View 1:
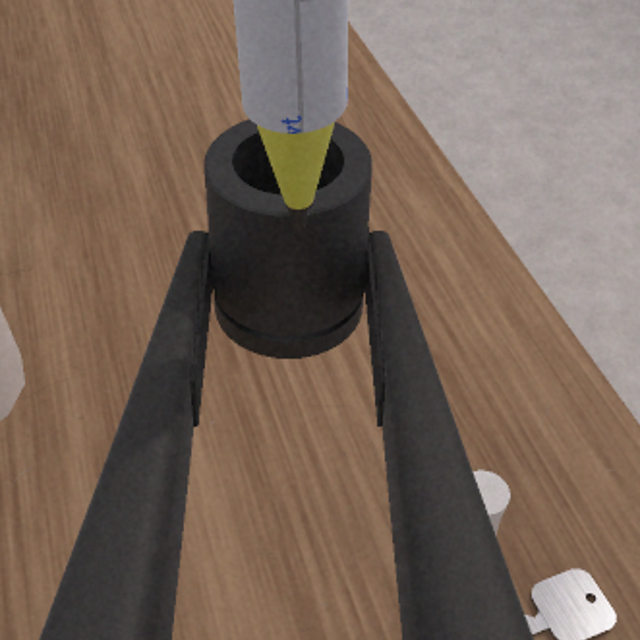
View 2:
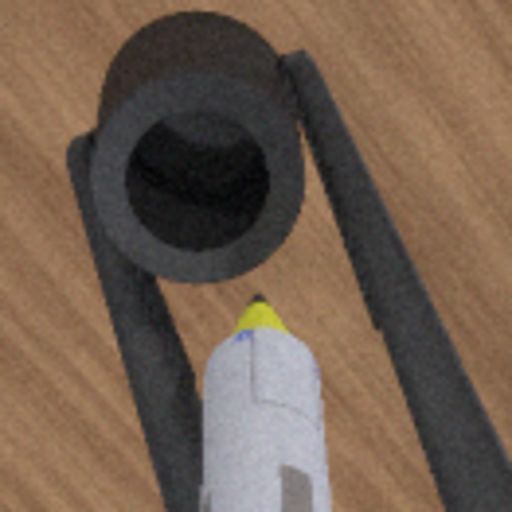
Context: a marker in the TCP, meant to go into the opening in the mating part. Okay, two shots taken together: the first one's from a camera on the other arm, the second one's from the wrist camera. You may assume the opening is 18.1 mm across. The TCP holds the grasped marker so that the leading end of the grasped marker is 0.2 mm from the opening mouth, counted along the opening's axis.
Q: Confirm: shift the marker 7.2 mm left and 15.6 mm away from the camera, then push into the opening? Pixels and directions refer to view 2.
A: No. That move goes the wrong way. Tilt the marker's tail end 4° towards the camera, pivoting on its leading end. Shift the marker 7.2 mm left and 15.6 mm towards the camera. Then push it straight in.
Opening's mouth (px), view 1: x=288, y=159
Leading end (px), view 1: x=300, y=228
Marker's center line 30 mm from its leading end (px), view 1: x=293, y=60
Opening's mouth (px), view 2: x=197, y=181
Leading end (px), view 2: x=258, y=297
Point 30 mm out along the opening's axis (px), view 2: x=197, y=262
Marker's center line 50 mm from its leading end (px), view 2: x=265, y=489
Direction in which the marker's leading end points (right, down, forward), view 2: [-0.01, -0.59, 0.81]
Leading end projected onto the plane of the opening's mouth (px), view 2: x=258, y=297
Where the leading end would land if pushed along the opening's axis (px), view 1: x=299, y=229
